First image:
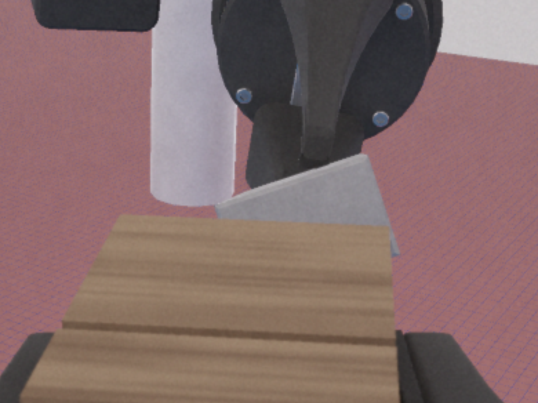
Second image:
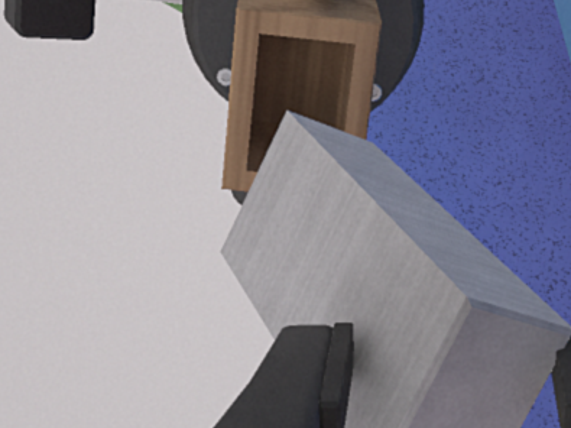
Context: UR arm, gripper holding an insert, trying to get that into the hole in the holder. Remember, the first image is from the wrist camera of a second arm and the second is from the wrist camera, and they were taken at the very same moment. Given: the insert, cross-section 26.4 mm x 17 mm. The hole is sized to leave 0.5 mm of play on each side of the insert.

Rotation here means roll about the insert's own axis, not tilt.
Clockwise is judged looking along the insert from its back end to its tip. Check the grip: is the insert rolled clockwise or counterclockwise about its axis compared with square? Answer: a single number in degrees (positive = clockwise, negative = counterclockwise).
30
